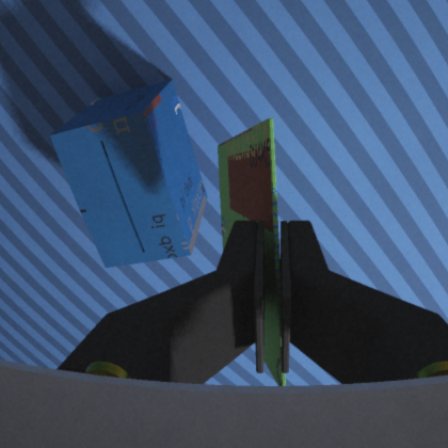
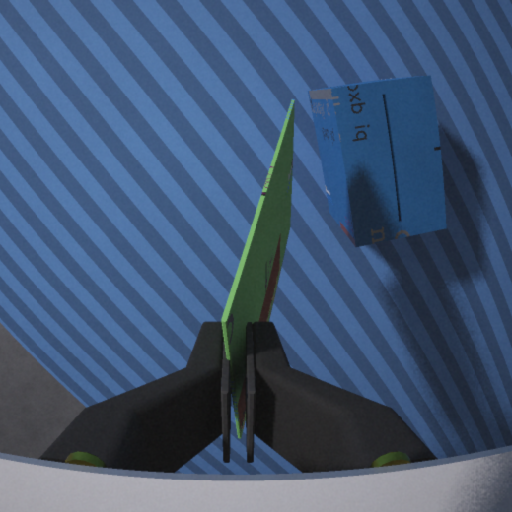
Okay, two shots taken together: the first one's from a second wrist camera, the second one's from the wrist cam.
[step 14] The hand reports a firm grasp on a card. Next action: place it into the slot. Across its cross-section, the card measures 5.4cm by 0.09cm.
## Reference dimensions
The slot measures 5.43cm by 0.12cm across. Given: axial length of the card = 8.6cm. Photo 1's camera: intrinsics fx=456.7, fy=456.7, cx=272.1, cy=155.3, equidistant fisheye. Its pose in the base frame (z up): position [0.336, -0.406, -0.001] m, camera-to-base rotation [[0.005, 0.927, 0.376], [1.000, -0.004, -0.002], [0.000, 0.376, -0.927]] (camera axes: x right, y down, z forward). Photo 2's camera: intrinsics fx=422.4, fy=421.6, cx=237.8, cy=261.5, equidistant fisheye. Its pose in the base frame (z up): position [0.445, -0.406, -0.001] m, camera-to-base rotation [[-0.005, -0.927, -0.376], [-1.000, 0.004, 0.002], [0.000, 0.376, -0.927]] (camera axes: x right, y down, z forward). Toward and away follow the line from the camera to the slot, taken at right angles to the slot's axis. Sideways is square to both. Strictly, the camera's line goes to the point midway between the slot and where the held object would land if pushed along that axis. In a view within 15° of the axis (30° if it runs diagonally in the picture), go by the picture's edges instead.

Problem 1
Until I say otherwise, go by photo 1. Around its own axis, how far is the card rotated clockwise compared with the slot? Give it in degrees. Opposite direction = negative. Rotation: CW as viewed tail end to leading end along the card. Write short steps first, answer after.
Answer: Across its leading end, its midline runs from (218, 149) to (226, 285)
Matched to the slot, that would run from (203, 151) to (240, 282)
So it's rolled about 13° clockwise
Answer: 13

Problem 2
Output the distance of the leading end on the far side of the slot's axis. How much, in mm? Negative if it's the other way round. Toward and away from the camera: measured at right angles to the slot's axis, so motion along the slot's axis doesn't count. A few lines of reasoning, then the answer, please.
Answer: Photo 1: leading end at (222, 218), slot at (122, 199)
Photo 2: leading end at (291, 169), slot at (393, 159)
Let g be the gap along the axis, d the offset away from photo 1's camera, and s the offset to the right in photo 1
s ≈ 39.1 mm
In photo 1 it looks -13.5 mm out along the axis: 0.55 g + 0.82 d - 0.15 s = -13.5
In photo 2 it looks 17.0 mm across the axis (down is positive): -0.99 d - 0.11 s = 17.0
Solving: g = 18.2 mm, d = -21.5 mm
Answer: -21.5

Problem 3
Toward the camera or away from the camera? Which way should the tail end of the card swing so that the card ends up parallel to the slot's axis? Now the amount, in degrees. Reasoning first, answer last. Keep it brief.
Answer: Leading end at (222, 218)
50 mm back along its center line: (245, 237)
If it were straight, that would be at (205, 307)
The difference has a component of 68.5 px toward the camera
At about 2.99 px/mm, that's 68.5 / 2.99 = 22.9 mm
Its tail end leans asin(22.9 / 50) = 27° that way, so its leading end points away from the camera
Answer: Away, 27°

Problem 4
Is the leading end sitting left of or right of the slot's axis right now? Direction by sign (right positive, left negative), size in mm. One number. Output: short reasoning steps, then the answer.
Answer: Leading end at (222, 218), slot at (122, 199)
Gap along the axis ≈ 18.7 mm
Pushed straight in, it lands at (226, 195)
Its miss has a component of 94.6 px right
Scale that way ≈ 2.42 px/mm
Offset = 94.6 / 2.42 = 39.1 mm
Answer: 39.1

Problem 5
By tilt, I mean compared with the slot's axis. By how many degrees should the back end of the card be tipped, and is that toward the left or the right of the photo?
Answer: 2°, toward the left.

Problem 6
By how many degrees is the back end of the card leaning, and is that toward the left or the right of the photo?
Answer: 2°, toward the right.
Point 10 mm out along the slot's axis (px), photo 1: (115, 211)
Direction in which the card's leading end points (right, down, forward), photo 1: [-0.23, 0.04, 0.97]
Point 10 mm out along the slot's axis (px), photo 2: (402, 163)
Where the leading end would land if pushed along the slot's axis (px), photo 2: (285, 161)

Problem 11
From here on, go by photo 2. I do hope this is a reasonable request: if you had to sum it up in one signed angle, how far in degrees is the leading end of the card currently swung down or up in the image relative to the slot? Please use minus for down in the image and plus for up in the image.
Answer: +27°
